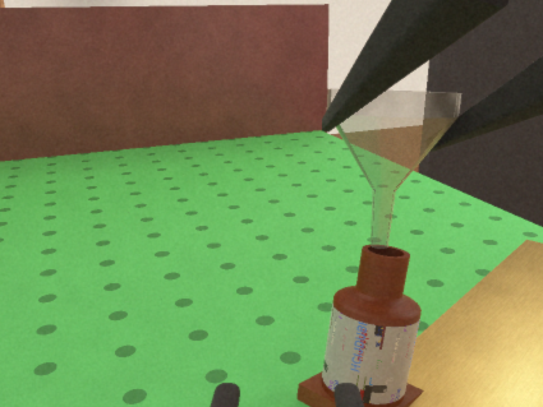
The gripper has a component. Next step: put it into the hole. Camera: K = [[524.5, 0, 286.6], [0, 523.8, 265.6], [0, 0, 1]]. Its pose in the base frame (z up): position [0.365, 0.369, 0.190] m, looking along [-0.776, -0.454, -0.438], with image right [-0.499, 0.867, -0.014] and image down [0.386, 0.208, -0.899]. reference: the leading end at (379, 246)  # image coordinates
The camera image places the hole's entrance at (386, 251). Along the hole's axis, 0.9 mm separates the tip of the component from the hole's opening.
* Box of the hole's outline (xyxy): [367, 246, 404, 256]
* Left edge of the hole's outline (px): (367, 248)
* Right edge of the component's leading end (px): (388, 246)
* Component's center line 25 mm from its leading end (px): (383, 197)
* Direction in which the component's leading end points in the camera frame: [-0.03, 0.94, 0.33]
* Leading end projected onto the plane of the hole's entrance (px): (378, 247)
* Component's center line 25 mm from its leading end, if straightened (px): (387, 197)

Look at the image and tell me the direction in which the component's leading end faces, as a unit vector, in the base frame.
[0.12, 0.02, -0.99]

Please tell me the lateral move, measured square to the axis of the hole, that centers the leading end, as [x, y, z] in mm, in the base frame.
[3.1, 5.0, 0.4]

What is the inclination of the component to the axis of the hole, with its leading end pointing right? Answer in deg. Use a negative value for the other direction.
4

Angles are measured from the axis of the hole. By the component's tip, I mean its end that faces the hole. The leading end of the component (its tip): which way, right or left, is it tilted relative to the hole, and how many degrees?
Right, 4°

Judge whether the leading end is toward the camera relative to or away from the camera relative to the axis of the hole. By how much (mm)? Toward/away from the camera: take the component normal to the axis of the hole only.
Hard to tell from this view: probably between 4 mm toward and 7 mm away. A closer look or another angle would help.
